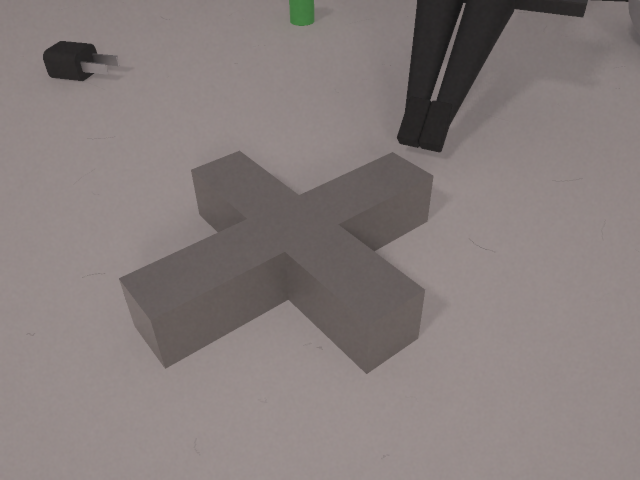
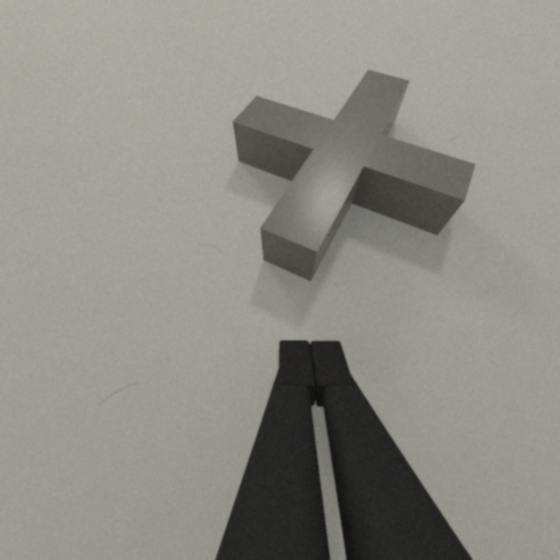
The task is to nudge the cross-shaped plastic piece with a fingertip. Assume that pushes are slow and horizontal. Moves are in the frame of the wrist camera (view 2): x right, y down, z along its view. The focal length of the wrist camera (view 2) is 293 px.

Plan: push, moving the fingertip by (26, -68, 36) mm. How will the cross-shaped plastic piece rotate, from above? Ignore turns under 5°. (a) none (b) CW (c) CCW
a

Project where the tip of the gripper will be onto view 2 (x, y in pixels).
(356, 187)
